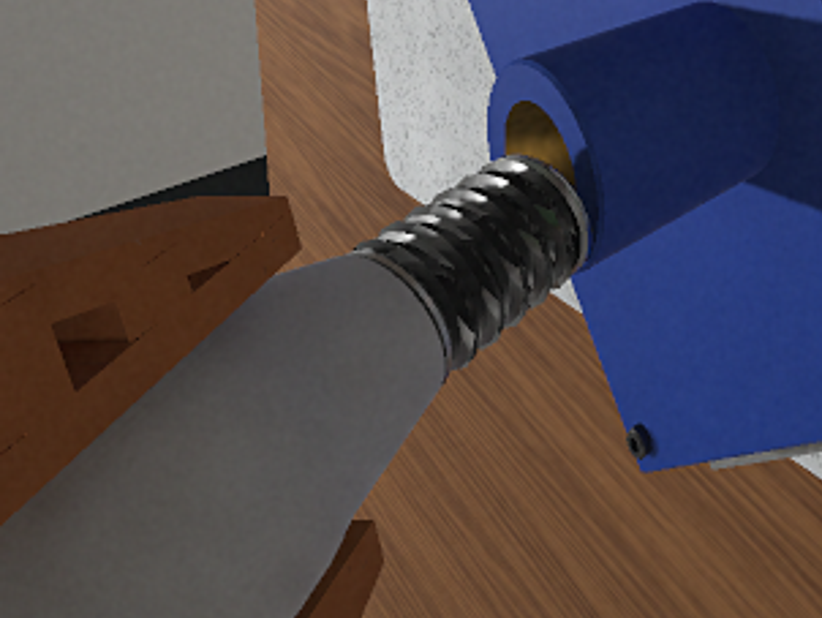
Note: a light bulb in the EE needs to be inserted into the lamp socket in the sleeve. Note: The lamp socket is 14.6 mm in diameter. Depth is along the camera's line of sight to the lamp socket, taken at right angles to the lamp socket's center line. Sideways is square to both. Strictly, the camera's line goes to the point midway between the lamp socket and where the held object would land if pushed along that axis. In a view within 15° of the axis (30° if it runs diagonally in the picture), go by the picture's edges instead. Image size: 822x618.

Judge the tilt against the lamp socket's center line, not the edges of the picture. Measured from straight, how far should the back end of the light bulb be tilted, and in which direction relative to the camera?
9.6°, away from the camera
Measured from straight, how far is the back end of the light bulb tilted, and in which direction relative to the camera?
9.6°, toward the camera
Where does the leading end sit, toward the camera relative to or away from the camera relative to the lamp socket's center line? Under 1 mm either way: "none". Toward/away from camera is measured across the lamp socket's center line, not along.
Toward
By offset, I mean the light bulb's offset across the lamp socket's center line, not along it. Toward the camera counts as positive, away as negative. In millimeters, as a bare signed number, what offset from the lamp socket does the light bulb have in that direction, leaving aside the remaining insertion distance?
4.7
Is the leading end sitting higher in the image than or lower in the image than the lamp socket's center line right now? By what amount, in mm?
Lower, 4.2 mm
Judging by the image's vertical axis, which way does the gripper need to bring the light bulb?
Up
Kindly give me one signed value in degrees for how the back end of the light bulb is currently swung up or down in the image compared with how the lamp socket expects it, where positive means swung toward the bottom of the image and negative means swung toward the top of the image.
+11.7°
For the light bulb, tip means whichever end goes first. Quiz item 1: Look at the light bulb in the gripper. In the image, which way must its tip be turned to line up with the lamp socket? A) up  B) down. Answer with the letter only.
B
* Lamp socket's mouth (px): (539, 168)
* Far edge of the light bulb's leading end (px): (502, 231)
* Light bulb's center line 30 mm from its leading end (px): (89, 541)
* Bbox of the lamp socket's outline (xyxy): [504, 100, 576, 235]
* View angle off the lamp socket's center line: 69.3°
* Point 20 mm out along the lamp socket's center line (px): (272, 284)
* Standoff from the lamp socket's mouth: 2.8 mm
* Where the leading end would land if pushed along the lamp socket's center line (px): (571, 198)
